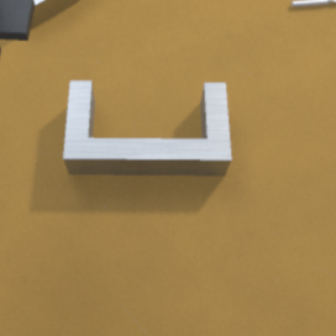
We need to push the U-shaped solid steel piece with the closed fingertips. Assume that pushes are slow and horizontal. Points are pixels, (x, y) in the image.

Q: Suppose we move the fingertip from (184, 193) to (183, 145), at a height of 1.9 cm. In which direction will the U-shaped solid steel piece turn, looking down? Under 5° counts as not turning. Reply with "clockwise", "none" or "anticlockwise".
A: anticlockwise
